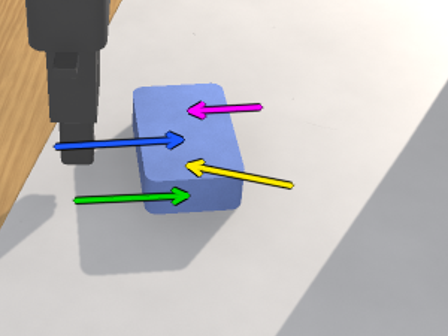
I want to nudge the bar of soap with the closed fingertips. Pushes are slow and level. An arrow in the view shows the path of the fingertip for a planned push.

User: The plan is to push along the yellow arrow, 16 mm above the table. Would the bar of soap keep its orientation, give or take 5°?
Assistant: No
